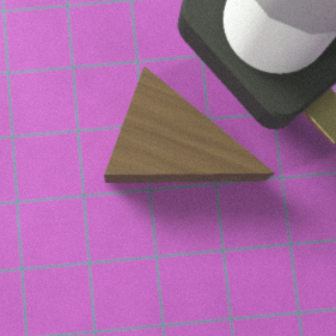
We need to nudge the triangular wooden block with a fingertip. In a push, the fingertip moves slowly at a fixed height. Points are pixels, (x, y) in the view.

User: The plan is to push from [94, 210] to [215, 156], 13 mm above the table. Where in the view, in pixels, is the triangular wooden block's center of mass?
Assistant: [172, 142]

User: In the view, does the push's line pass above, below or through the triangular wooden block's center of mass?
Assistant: Below it

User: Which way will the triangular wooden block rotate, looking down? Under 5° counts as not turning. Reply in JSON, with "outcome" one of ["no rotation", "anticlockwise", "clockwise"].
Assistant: {"outcome": "anticlockwise"}
